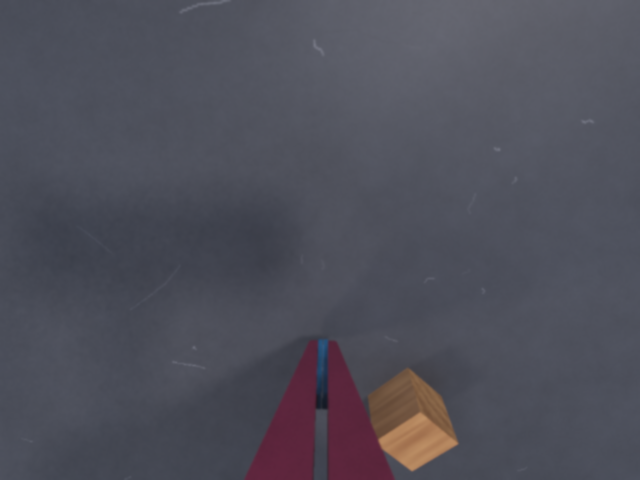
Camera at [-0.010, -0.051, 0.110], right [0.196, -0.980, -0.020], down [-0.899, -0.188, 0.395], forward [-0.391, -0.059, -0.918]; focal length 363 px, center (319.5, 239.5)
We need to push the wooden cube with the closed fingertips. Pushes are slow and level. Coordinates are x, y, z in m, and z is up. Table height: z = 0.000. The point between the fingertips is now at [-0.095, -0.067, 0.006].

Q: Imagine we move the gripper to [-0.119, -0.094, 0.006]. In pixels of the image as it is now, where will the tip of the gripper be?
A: [379, 407]

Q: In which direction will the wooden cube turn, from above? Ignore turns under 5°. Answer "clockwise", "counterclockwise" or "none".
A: counterclockwise

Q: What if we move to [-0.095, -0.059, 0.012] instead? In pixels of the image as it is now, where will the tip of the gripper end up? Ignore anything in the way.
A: [299, 355]
